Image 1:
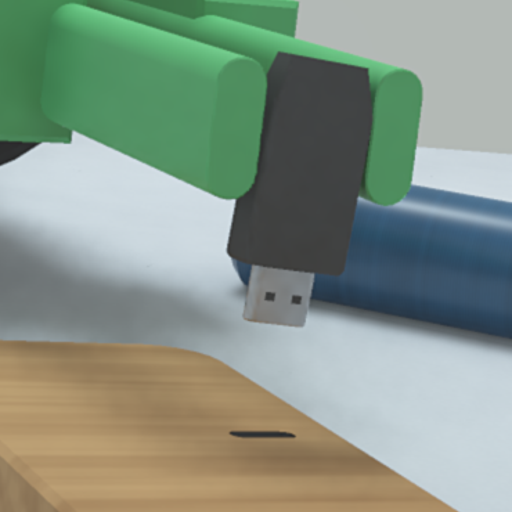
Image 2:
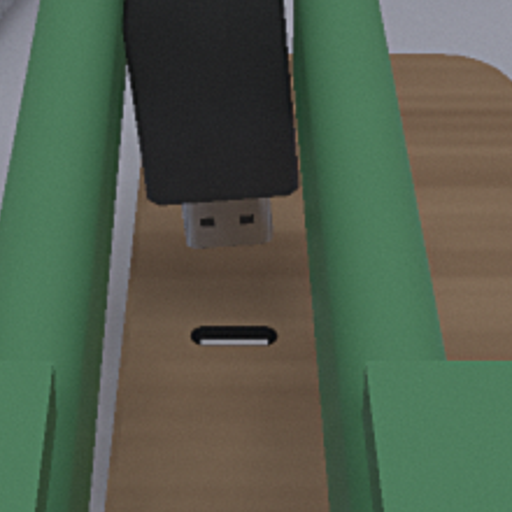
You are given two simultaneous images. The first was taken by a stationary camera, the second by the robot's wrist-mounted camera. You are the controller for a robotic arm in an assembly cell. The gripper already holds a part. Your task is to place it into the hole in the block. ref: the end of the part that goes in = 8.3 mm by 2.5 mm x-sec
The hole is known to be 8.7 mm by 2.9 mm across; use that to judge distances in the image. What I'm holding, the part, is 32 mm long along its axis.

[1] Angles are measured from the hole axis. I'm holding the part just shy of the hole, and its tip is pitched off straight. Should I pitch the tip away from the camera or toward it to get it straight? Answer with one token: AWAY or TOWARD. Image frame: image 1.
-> AWAY
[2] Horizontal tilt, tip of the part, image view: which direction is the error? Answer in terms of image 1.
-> Left
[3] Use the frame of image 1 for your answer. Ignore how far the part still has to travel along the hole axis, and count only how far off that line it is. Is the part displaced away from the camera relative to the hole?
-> Yes
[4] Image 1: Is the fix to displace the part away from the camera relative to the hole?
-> No
